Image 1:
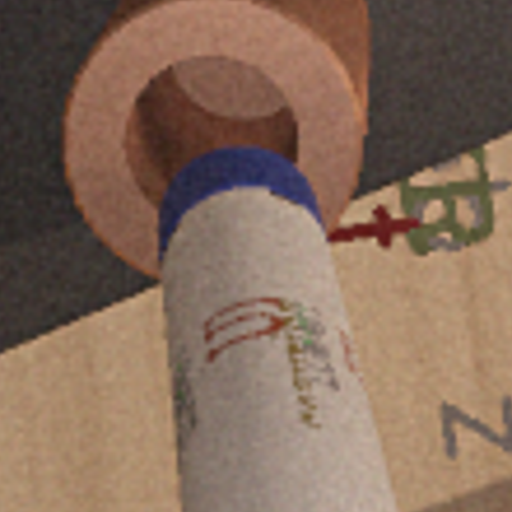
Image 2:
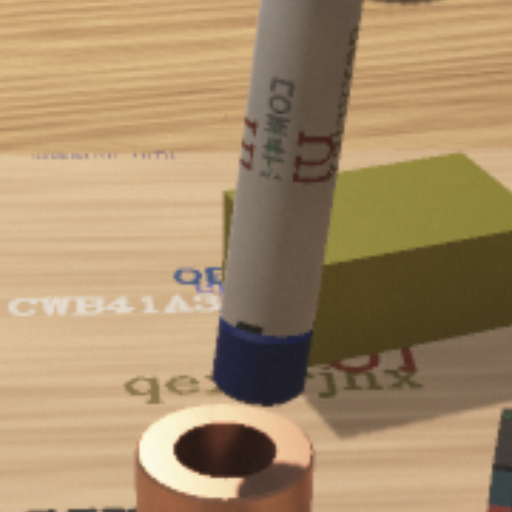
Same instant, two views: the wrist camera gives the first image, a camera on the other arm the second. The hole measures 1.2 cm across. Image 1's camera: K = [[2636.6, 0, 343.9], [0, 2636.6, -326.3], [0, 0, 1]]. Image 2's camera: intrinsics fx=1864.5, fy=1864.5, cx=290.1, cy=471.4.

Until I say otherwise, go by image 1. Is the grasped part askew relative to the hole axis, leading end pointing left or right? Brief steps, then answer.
Leading end at [237, 218]
30 mm back along its center line: [271, 414]
If it were straight, that would be at [201, 363]
The difference has a component of 69.6 px right
At about 18.32 px/mm, that's 69.6 / 18.32 = 3.8 mm
Its tail end leans asin(3.8 / 30) = 7° that way, so its leading end points left
=> Left

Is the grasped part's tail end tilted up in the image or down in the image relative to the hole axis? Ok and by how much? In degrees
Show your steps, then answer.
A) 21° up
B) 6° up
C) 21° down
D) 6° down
Leading end at [237, 218]
30 mm back along its center line: [271, 414]
If it were straight, that would be at [201, 363]
The difference has a component of 52.8 px down in the image
At about 18.03 px/mm, that's 52.8 / 18.03 = 2.9 mm
Its tail end leans asin(2.9 / 30) = 6° that way, so its leading end points up in the image
=> D

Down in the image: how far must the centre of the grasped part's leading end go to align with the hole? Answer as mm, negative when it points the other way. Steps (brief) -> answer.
Leading end at [237, 218], hole at [211, 141]
Gap along the axis ≈ 6.9 mm
Pushed straight in, it lands at [244, 191]
Its miss has a component of 49.4 px down in the image
Scale that way ≈ 14.44 px/mm
Offset = 49.4 / 14.44 = 3.4 mm
=> -3.4
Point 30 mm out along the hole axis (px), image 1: [171, 265]
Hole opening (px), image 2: [225, 449]
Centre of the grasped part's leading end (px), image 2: [257, 389]
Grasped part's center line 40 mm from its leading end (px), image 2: [305, 44]
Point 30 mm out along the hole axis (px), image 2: [229, 213]
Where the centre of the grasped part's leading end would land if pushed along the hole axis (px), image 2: [255, 440]
